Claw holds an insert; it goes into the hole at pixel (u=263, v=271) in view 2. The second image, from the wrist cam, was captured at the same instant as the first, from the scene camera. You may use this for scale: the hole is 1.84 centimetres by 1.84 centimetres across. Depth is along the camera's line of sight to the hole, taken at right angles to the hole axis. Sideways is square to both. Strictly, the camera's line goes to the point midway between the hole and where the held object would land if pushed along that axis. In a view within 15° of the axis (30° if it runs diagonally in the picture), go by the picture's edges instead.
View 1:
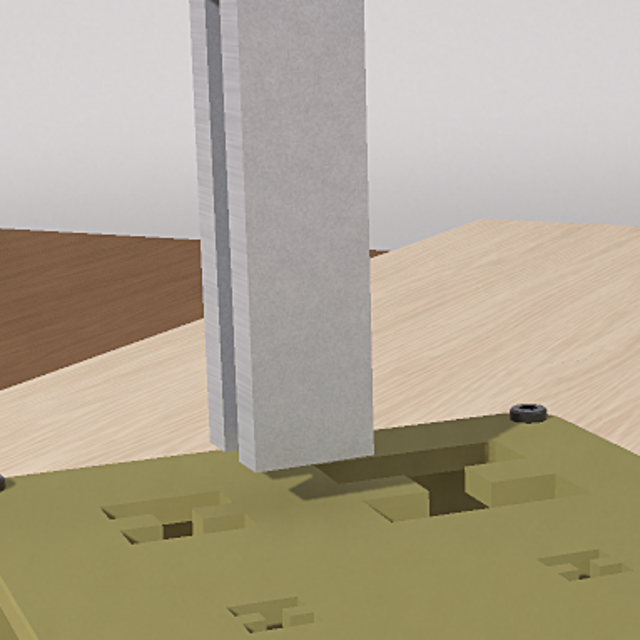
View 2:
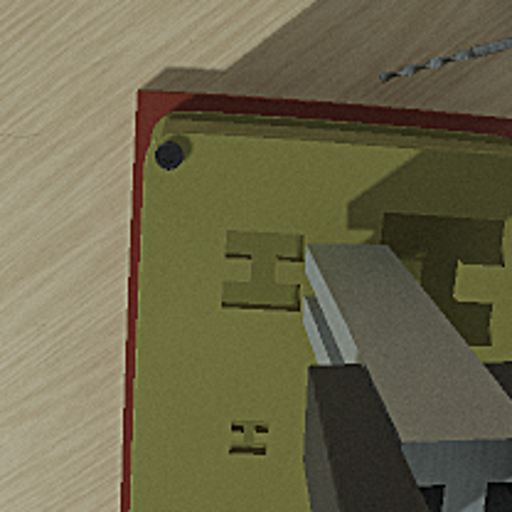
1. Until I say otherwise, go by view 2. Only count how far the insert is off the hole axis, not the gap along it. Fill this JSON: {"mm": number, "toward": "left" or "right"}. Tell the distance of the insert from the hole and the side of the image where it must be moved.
{"mm": 16, "toward": "left"}
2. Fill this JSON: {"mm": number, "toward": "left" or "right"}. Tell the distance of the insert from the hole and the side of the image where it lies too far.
{"mm": 16, "toward": "right"}
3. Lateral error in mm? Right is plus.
16 mm
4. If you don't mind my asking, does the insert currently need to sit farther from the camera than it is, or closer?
closer
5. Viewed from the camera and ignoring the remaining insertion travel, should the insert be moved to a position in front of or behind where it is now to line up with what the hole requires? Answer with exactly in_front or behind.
in_front
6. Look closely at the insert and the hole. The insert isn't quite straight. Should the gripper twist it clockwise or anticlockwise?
clockwise
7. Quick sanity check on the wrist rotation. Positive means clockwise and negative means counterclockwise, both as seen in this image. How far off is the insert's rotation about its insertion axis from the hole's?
-3°
